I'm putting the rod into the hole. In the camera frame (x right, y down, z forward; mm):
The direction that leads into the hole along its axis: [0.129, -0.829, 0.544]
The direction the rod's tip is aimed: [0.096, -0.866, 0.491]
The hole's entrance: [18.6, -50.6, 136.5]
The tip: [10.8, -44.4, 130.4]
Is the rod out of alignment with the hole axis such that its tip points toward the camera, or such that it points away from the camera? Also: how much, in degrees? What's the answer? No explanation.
4 deg toward
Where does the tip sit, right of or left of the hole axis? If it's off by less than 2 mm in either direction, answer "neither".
Left
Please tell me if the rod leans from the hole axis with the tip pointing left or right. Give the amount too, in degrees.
2 deg left
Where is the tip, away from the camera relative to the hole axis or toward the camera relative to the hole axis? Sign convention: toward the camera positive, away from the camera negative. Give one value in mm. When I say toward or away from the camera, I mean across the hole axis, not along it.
1.7
